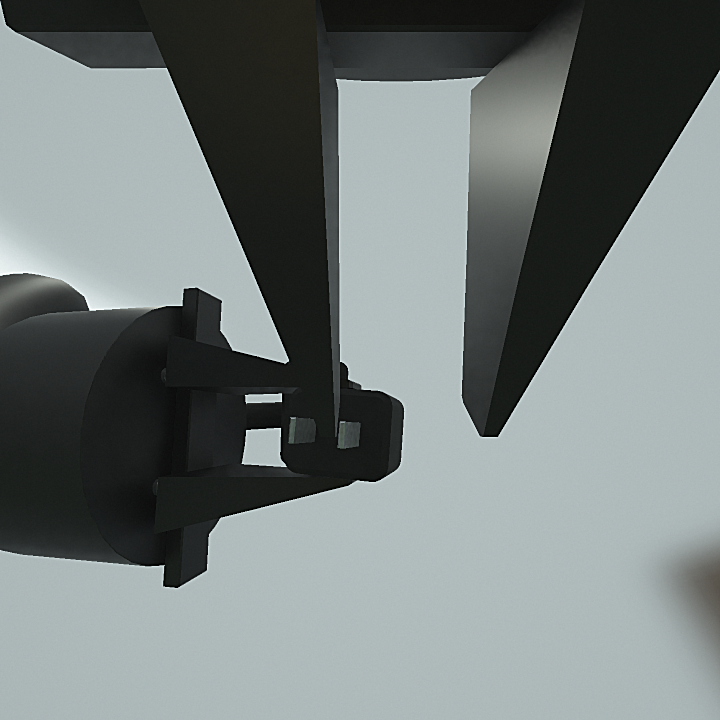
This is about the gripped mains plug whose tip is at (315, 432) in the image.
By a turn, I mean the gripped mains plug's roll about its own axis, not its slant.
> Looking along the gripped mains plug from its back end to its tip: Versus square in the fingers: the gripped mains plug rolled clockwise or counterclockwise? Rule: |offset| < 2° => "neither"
counterclockwise

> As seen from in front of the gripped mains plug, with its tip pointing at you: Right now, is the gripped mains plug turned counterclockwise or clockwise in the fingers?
clockwise

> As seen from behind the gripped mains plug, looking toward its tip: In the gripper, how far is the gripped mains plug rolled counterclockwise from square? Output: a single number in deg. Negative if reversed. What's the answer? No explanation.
4

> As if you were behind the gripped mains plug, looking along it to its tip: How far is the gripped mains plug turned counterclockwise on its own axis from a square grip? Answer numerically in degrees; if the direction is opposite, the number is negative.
4
